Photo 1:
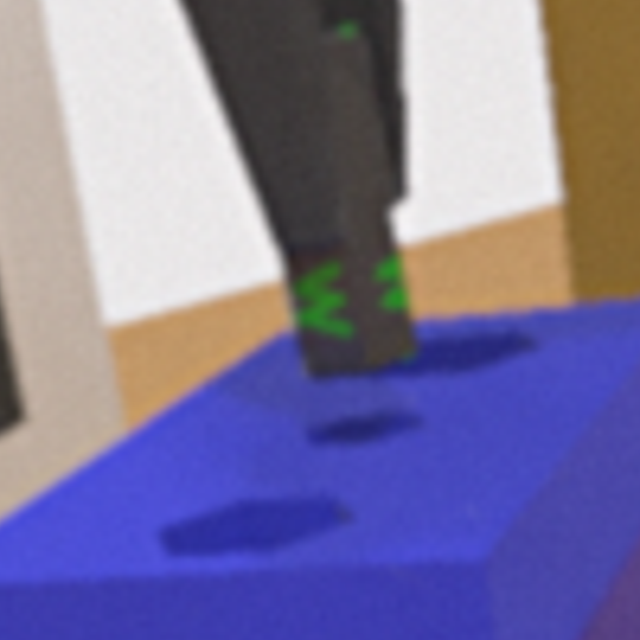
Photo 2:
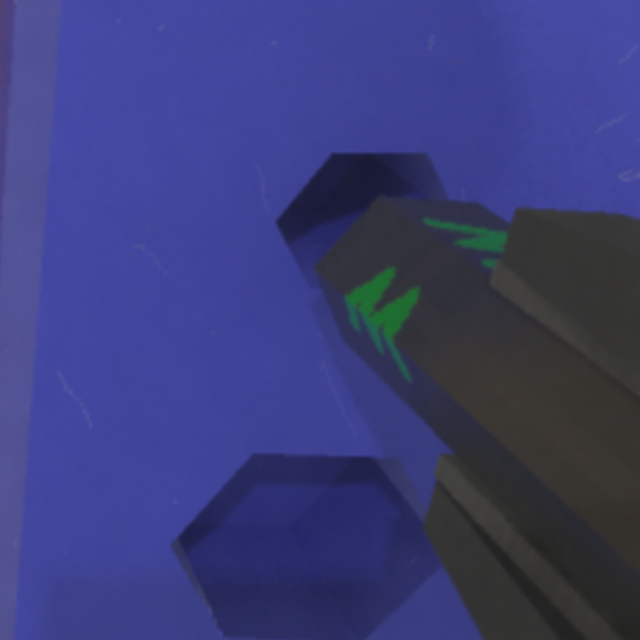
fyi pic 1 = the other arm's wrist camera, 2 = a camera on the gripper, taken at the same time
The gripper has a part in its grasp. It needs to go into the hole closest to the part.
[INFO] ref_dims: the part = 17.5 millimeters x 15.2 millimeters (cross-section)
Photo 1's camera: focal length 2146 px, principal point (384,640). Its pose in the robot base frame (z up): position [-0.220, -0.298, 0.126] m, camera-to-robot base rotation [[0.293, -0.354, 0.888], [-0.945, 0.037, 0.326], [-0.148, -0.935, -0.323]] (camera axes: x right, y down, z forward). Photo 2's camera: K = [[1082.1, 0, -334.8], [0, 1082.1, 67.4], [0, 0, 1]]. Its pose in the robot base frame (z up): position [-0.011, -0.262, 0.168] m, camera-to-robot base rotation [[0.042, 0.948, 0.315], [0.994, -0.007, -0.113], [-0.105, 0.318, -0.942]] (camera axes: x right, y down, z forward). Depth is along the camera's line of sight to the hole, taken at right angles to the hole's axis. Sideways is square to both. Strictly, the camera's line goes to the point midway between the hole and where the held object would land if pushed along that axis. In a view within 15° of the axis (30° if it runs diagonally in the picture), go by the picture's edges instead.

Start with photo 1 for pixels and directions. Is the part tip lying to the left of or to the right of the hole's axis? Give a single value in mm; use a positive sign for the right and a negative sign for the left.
0.9
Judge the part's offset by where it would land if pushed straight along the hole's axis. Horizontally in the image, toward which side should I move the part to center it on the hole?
The left.
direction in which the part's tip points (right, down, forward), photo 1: [0.19, 0.92, 0.33]
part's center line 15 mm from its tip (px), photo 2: (509,355)
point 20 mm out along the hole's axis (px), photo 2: (486,329)
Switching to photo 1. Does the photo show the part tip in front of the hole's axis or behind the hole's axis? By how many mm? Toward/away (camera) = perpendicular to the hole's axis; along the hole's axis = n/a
0.3 mm behind
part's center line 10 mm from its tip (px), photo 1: (344,289)
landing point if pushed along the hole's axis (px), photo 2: (358,227)
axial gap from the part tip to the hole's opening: 8.6 mm
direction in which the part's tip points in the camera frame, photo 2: [0.07, -0.29, 0.95]
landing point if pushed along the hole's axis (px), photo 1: (369,427)
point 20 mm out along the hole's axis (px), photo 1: (339,279)
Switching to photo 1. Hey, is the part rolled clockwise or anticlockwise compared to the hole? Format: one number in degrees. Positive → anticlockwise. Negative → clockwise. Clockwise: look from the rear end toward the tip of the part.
-4
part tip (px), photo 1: (359,364)
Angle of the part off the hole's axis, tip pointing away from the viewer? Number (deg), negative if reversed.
1
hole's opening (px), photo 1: (363,428)
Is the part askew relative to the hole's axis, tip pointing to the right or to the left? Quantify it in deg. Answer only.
2° right
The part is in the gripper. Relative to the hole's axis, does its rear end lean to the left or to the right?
left
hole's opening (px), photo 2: (367,222)
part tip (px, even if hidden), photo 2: (403,269)
